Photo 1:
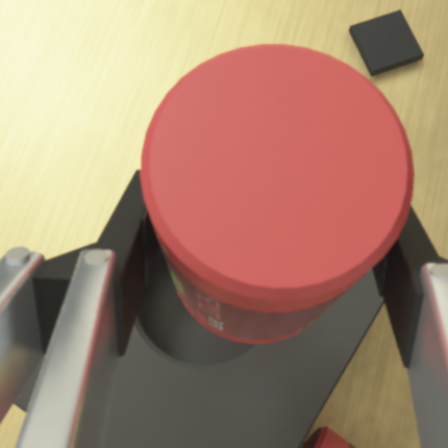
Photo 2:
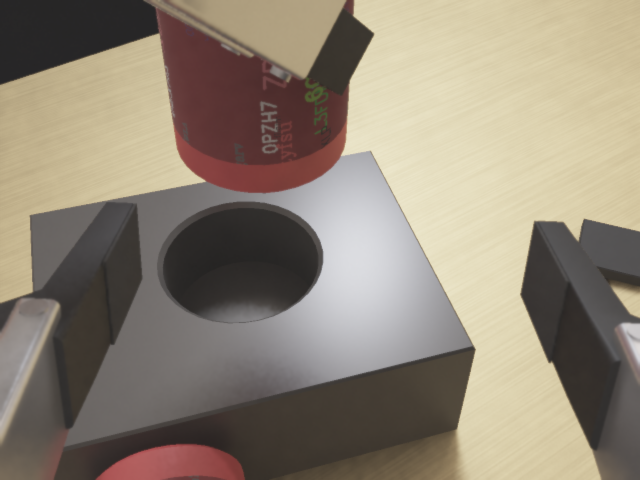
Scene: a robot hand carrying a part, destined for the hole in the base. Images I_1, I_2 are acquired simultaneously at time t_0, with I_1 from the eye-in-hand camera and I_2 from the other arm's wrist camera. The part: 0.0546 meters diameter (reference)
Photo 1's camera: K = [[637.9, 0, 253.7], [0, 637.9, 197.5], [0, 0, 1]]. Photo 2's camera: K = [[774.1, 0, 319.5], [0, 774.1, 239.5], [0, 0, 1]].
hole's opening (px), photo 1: [205, 289]
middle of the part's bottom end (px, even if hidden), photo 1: [255, 258]
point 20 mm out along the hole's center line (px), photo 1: [203, 281]
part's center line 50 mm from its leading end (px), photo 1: [266, 213]
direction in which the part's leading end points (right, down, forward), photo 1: [-0.05, 0.31, 0.95]
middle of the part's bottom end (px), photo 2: [261, 139]
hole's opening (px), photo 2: [240, 257]
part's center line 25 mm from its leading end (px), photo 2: [258, 74]
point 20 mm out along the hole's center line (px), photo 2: [236, 222]
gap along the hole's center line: 7.17 cm
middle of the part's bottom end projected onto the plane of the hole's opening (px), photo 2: [272, 285]
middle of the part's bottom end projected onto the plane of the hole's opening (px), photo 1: [251, 295]

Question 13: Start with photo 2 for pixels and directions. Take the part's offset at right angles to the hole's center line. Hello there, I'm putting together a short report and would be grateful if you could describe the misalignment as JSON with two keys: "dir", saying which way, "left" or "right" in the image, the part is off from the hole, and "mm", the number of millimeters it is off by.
{"dir": "right", "mm": 11.5}

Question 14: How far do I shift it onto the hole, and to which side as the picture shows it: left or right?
11.5 mm to the left

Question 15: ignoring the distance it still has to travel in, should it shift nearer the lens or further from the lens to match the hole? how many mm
further from the lens, 16.3 mm

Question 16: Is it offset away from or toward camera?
Toward

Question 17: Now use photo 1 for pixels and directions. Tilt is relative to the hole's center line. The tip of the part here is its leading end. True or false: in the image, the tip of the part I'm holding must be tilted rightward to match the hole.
True

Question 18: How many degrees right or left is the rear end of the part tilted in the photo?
2° right.

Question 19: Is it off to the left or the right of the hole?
right

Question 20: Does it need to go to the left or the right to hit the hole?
left
